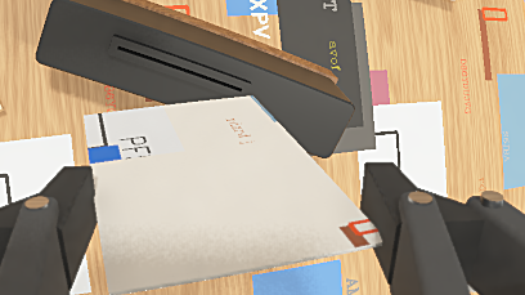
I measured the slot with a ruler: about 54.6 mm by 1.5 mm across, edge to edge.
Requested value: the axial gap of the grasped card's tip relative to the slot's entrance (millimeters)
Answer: 57.0 mm
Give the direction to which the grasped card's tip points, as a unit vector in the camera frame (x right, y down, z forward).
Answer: [-0.27, -0.47, 0.84]
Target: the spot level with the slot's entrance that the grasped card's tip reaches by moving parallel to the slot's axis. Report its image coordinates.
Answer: (167, 56)
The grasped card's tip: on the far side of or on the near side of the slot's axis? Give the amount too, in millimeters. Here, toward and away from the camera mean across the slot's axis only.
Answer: Near side, 5.7 mm
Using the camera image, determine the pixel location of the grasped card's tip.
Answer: (170, 105)
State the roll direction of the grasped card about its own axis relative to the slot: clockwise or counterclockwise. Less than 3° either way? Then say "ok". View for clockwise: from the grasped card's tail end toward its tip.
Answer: Counterclockwise
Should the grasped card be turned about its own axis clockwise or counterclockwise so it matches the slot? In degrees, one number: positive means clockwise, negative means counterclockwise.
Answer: 23
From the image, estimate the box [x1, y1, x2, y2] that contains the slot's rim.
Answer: [118, 46, 240, 91]
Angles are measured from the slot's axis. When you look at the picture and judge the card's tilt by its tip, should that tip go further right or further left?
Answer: The tip should go further right.
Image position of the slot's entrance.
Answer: (180, 68)
